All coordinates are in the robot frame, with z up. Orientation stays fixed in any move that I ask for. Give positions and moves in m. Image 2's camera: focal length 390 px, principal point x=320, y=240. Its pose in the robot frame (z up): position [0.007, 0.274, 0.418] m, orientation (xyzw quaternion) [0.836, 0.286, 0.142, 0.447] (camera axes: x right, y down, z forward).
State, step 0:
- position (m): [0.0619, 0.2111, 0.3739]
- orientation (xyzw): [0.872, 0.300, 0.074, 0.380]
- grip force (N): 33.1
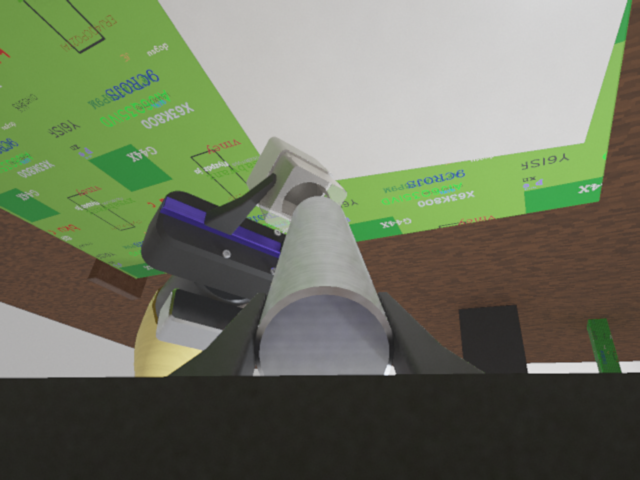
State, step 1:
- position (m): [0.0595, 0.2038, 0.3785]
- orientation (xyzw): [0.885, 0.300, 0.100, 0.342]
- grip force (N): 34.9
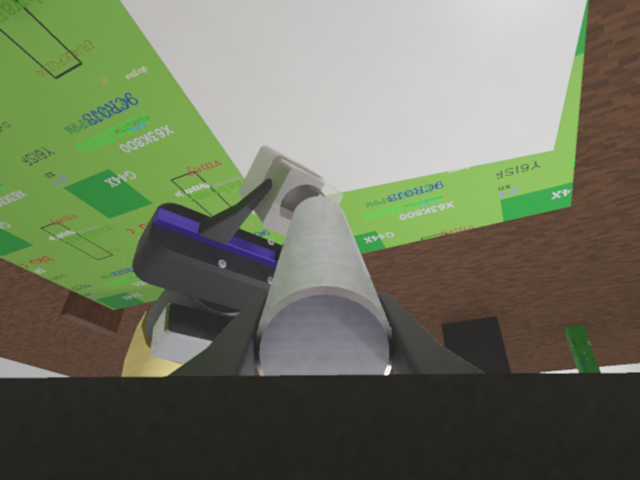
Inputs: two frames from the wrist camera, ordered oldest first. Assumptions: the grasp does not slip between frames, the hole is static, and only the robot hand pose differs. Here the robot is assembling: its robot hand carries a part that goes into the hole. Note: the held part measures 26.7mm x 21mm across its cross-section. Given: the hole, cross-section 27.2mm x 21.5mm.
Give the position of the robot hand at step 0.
[0.0619, 0.2111, 0.3739]
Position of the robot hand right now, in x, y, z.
[0.0595, 0.2038, 0.3785]
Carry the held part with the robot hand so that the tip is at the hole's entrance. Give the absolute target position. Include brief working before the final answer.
Now at [0.0595, 0.2038, 0.3785]
Move by [-0.0001, -0.0133, -0.0168]
x: 0.0595 - 0.0001 = 0.0594
y: 0.2038 - 0.0133 = 0.1905
z: 0.3785 - 0.0168 = 0.3617
Answer: [0.0594, 0.1905, 0.3617]
